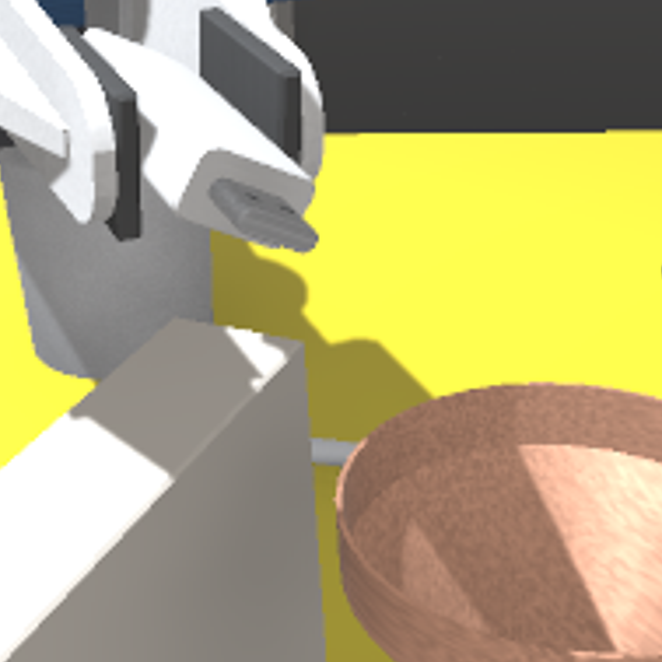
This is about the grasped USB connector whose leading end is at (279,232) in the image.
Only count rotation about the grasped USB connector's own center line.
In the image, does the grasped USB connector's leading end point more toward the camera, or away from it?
Toward

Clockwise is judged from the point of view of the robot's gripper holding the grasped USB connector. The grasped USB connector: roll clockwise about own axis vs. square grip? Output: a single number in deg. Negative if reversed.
-28

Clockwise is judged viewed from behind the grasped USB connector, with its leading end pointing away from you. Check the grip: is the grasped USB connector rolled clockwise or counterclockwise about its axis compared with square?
Counterclockwise
